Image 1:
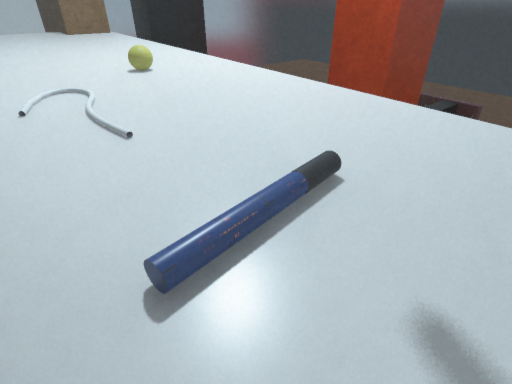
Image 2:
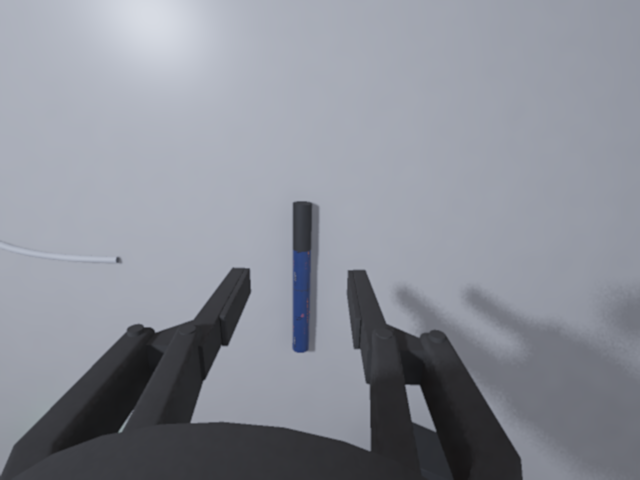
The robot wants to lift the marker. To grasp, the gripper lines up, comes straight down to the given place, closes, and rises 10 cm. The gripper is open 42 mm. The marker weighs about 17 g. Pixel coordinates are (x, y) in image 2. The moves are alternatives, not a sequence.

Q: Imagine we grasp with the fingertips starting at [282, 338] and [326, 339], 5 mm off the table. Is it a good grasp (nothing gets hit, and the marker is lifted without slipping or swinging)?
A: Yes

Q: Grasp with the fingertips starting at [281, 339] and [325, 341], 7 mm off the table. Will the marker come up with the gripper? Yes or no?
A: Yes

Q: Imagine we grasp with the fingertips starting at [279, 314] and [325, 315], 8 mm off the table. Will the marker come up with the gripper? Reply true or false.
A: true

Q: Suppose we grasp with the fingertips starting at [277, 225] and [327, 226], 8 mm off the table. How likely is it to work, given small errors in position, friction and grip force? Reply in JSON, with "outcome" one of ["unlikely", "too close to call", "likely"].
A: {"outcome": "likely"}

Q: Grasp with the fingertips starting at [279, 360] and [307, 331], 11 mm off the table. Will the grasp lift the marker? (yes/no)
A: no

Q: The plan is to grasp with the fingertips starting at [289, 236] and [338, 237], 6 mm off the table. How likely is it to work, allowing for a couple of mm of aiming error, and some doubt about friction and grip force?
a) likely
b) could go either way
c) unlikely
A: a
